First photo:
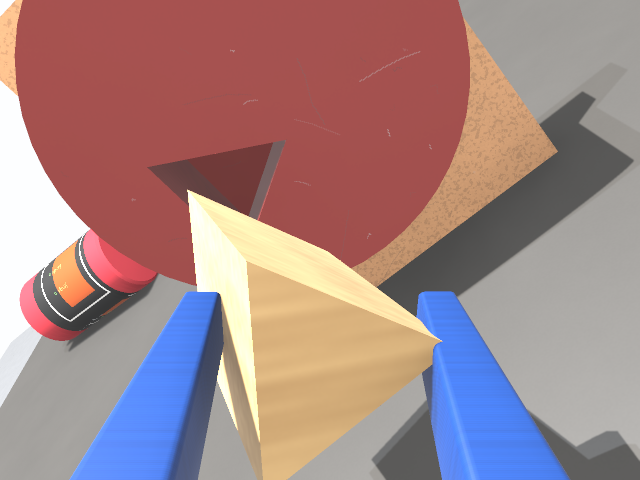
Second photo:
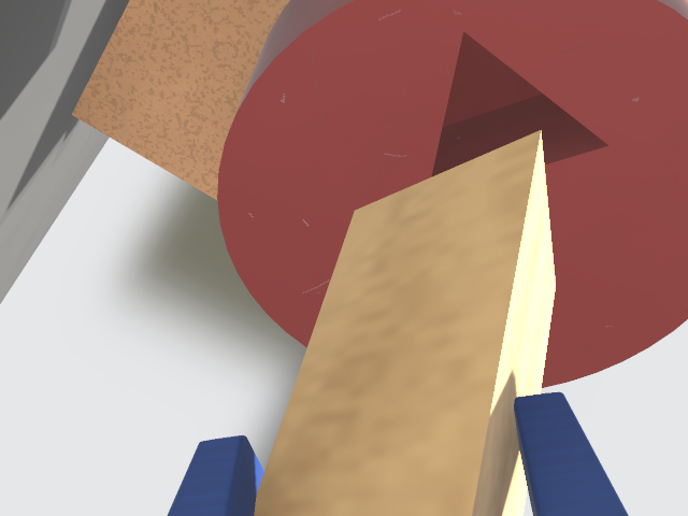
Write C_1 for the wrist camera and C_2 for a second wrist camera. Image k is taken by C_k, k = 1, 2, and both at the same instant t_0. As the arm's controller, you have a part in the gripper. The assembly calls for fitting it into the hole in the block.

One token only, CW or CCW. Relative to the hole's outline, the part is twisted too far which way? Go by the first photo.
CW
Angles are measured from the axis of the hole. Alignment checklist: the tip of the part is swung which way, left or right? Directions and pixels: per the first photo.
left
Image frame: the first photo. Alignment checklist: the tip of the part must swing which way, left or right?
right
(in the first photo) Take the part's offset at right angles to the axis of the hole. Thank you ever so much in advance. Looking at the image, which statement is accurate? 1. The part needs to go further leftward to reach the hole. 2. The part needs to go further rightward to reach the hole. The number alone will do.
1
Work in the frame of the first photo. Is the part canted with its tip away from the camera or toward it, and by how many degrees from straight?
Tip away from the camera, 15°
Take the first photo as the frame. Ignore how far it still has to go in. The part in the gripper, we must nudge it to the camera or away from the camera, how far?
To the camera, 5.0 mm.
